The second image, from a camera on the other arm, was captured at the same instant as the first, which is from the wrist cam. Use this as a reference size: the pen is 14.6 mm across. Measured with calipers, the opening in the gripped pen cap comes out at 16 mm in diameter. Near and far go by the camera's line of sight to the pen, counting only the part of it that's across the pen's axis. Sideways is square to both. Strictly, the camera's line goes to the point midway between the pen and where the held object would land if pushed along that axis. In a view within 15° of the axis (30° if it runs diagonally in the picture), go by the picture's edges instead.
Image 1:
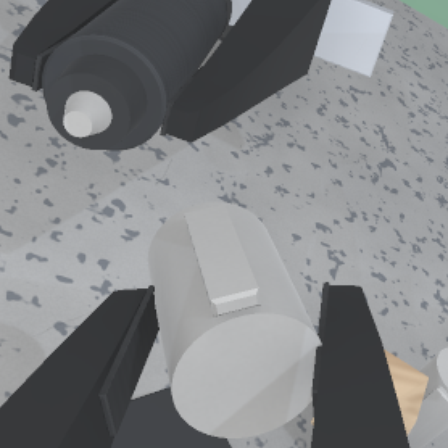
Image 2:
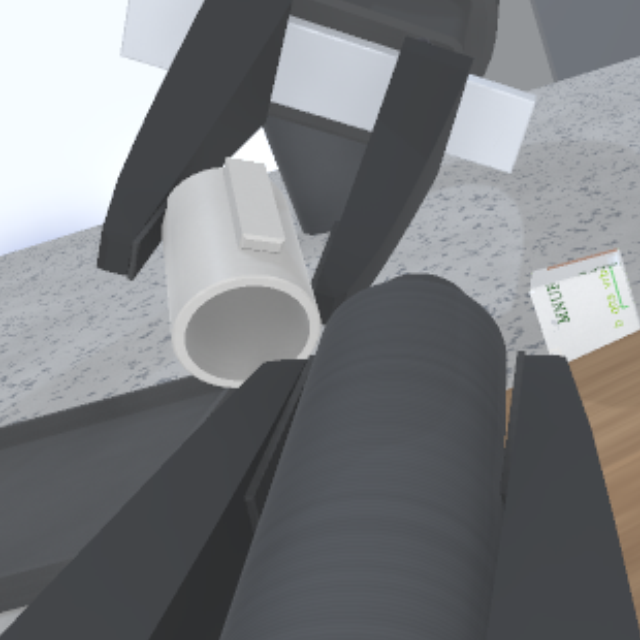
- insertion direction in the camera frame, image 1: [-0.03, -0.49, 0.87]
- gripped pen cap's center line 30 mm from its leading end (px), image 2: [227, 222]
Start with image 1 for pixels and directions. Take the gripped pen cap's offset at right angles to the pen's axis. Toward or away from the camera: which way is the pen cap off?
Away from the camera
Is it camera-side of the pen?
No.
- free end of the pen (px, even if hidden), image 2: [424, 299]
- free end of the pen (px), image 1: [77, 124]
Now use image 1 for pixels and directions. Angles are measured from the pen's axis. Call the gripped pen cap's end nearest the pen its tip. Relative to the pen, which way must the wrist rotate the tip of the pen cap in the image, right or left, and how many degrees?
Right, 16 degrees
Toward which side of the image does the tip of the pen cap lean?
Left
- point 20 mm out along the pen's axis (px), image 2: [436, 227]
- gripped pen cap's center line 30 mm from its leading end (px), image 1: [250, 374]
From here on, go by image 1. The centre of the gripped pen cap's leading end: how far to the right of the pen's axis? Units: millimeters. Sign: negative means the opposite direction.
27
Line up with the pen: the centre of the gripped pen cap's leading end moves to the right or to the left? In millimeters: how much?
left, 27 mm
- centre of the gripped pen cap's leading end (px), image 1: [211, 255]
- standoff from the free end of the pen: 10 mm
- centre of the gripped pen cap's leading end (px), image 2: [249, 334]
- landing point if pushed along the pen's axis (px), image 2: [229, 376]
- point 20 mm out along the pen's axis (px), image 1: [25, 181]
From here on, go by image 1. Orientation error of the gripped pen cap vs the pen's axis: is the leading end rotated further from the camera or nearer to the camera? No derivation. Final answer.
further
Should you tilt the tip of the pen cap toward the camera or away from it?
toward
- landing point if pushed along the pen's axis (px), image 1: [222, 224]
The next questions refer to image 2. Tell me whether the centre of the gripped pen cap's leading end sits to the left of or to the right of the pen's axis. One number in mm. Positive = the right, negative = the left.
-20
